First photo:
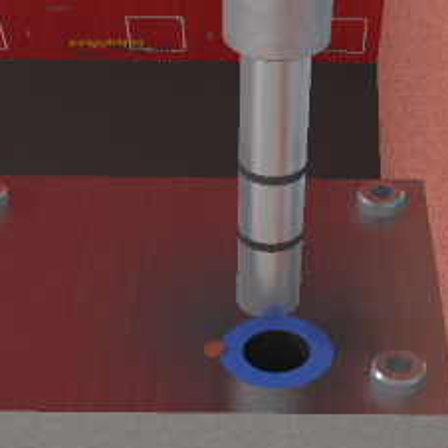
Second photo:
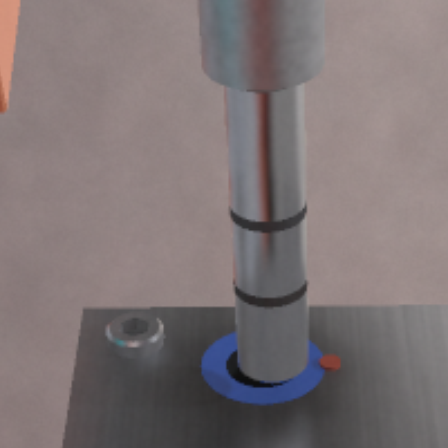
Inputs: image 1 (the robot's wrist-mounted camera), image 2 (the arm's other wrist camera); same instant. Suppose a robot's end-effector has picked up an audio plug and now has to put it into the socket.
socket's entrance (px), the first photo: (276, 351)
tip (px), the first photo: (267, 306)
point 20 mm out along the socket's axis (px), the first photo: (278, 182)
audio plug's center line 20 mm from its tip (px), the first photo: (273, 135)
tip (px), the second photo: (273, 368)
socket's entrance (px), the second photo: (263, 365)
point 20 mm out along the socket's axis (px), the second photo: (261, 178)
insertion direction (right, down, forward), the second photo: [0.01, 0.77, 0.64]
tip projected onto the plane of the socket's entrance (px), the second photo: (273, 391)
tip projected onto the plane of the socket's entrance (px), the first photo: (267, 327)
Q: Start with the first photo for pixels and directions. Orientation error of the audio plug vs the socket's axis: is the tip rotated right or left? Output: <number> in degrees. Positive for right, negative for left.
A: -1
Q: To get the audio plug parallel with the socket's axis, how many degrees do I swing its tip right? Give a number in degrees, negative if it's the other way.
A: 1
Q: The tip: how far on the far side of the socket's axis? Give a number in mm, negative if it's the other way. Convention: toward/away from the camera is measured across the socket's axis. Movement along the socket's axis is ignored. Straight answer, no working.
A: 3.9
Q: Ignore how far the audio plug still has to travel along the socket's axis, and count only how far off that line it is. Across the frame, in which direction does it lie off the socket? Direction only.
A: left
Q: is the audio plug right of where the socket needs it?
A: no
